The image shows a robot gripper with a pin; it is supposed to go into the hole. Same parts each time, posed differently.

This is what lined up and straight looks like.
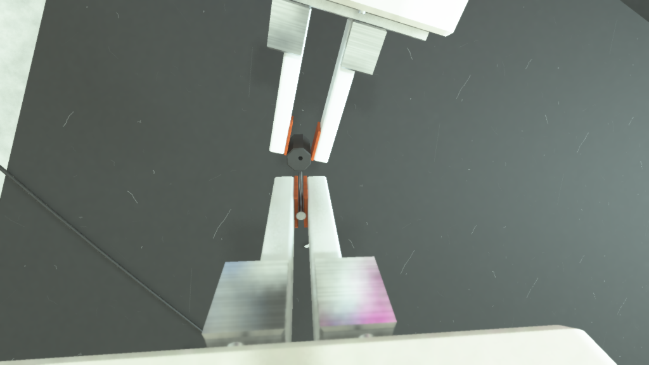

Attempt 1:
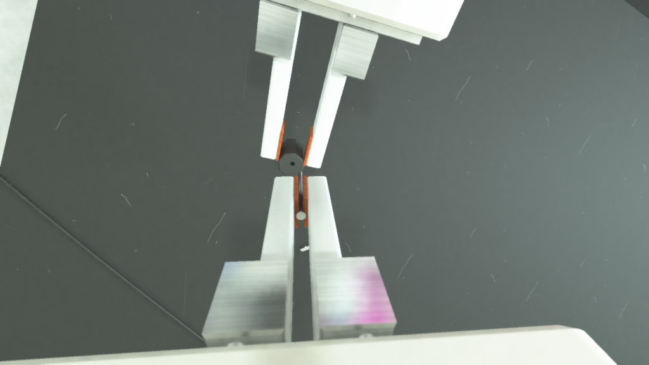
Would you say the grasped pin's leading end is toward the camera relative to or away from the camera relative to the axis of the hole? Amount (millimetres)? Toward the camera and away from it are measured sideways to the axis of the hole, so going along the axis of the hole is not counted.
2.9 mm toward

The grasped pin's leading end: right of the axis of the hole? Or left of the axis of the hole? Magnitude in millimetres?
6.7 mm right

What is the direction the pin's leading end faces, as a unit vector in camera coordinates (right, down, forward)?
[-0.08, -0.47, 0.88]

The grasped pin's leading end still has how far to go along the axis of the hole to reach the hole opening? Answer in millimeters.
18.3 mm

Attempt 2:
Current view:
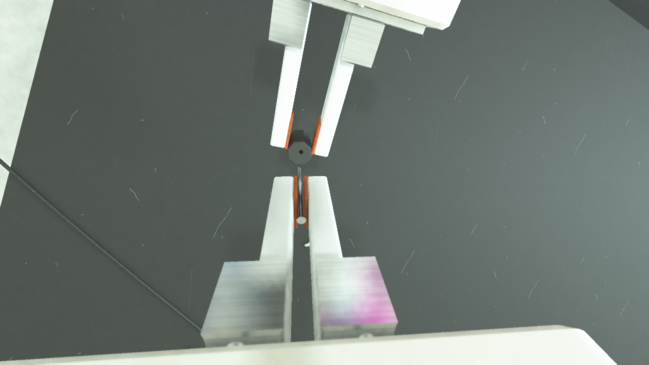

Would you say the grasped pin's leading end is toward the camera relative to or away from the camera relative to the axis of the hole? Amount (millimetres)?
0.3 mm away

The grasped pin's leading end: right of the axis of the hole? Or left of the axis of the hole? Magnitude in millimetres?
1.7 mm left

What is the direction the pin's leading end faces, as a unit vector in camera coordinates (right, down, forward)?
[-0.10, -0.58, 0.81]

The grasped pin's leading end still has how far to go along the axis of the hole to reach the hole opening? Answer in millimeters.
29.9 mm

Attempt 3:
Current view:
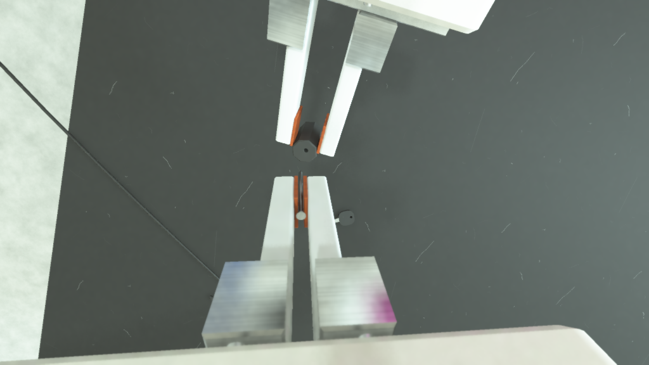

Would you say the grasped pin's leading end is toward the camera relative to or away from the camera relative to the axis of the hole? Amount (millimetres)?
3.0 mm away

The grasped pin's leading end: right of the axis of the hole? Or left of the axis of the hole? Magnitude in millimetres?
1.0 mm right

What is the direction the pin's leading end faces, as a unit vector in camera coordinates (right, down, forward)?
[-0.08, -0.47, 0.88]

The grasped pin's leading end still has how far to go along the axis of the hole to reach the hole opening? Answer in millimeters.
26.0 mm

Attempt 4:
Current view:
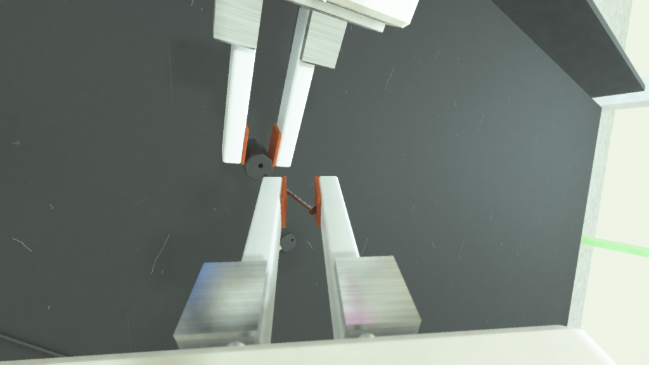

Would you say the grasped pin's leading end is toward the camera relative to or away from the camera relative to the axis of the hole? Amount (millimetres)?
3.7 mm away

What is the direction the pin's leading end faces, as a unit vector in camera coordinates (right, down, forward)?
[-0.65, -0.38, 0.66]

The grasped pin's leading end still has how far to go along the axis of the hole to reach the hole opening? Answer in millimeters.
6.9 mm

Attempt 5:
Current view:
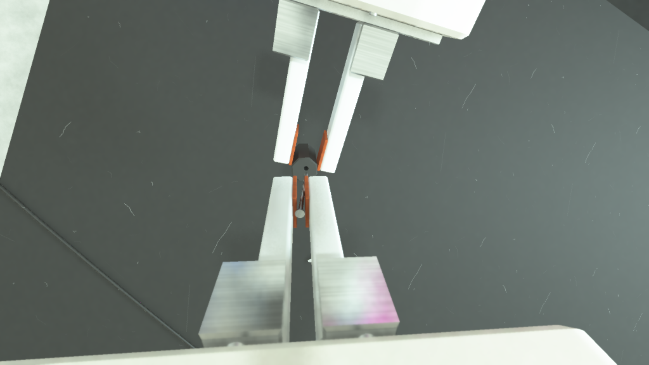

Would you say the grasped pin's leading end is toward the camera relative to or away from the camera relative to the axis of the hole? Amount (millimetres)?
0.5 mm toward

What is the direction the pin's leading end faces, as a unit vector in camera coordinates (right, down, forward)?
[0.00, -0.43, 0.90]

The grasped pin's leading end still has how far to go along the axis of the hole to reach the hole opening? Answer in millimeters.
9.3 mm

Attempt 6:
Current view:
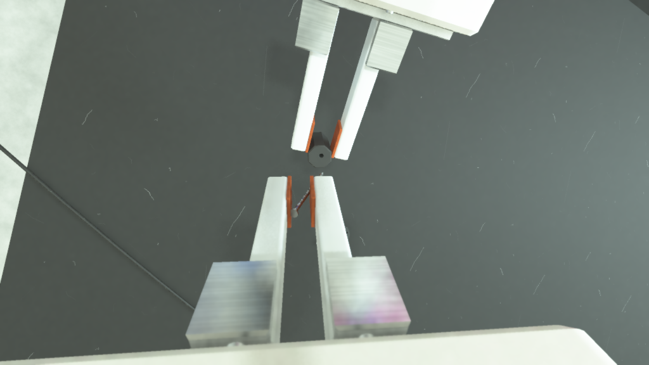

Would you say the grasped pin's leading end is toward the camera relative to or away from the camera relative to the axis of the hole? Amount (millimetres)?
1.3 mm away

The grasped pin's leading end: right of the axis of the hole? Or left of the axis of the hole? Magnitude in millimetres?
1.2 mm left

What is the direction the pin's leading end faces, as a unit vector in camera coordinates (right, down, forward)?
[0.28, -0.43, 0.86]

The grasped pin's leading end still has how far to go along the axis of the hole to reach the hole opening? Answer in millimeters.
29.8 mm

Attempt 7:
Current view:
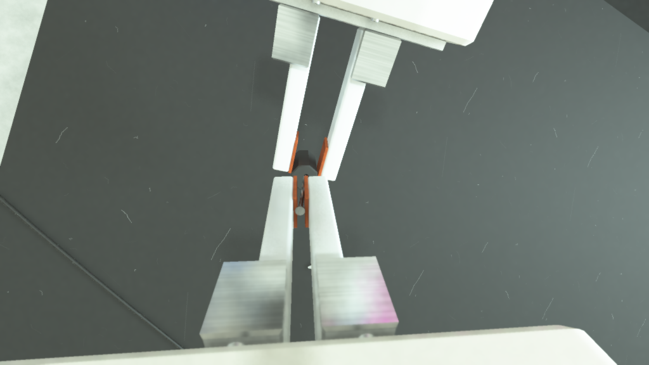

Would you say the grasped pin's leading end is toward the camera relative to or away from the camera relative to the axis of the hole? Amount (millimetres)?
2.2 mm toward

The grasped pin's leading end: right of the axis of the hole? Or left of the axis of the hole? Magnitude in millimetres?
0.4 mm left

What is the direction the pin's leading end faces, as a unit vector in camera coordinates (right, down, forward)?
[-0.01, -0.37, 0.93]

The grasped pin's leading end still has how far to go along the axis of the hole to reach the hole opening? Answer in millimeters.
2.3 mm
